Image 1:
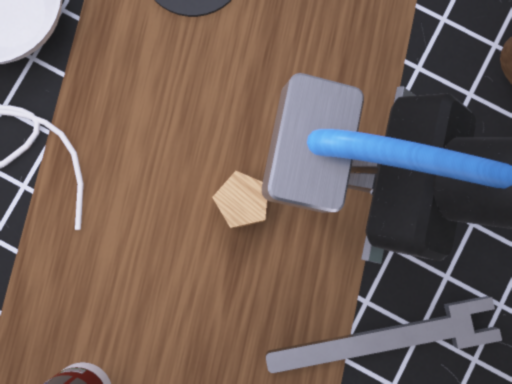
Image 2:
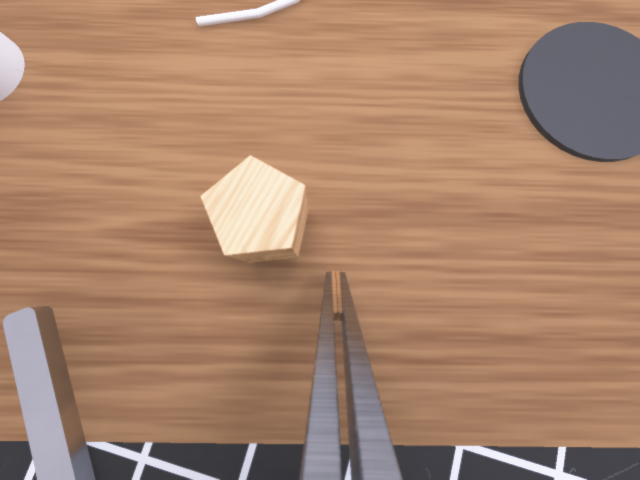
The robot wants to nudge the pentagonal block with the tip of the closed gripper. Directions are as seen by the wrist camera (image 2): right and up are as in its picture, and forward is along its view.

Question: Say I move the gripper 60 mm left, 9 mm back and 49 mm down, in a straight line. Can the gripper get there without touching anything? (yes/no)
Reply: yes

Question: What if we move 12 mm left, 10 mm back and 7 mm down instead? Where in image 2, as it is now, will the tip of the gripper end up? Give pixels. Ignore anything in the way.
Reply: (313, 290)

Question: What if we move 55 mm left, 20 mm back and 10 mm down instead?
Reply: (222, 301)

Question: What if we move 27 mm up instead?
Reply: (335, 226)
